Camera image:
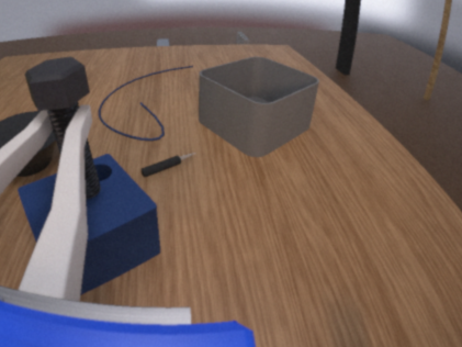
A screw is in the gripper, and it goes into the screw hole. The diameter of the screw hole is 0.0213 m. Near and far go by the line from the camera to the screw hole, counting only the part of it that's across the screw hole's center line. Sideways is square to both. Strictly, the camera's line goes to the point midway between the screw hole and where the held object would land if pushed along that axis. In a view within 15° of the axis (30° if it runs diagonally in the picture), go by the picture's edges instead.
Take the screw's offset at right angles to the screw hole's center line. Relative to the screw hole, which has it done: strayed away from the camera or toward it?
toward
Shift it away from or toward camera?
Away
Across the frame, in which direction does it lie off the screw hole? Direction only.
left
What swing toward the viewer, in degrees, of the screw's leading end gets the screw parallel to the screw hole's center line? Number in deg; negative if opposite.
0
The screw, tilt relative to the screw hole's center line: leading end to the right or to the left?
Right
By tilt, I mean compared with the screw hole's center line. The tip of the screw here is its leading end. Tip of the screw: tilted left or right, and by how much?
Right by 2°
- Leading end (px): (87, 190)
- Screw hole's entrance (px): (98, 172)
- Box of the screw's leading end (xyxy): [75, 181, 100, 199]
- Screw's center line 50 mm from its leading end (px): (69, 131)
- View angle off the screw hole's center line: 51 degrees
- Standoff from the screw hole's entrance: 5 mm
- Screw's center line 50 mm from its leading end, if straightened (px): (72, 130)
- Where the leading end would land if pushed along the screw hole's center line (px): (89, 195)
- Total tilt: 2 degrees
